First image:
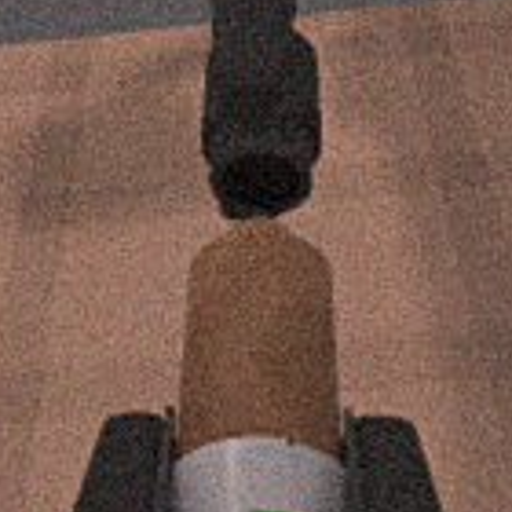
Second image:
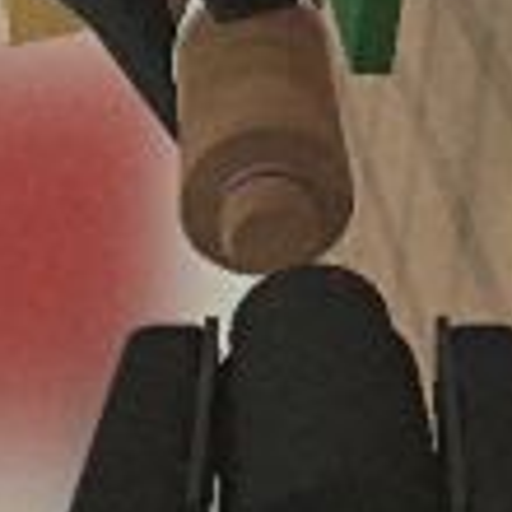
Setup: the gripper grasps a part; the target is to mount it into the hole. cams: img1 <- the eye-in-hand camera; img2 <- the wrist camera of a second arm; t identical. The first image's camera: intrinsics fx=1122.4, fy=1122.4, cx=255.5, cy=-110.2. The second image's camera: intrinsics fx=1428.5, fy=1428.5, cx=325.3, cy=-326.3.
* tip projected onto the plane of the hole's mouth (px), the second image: [279, 328]
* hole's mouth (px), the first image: [261, 184]
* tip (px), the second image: [271, 242]
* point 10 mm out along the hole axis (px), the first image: [260, 244]
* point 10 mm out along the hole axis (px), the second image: [299, 249]
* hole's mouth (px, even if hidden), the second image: [309, 327]
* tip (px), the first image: [260, 238]
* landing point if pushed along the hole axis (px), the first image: [260, 170]
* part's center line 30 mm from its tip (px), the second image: [254, 67]
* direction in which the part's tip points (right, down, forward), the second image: [0.10, 0.30, -0.95]
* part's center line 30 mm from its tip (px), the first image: [258, 474]
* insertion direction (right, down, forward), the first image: [0.01, -0.55, 0.83]
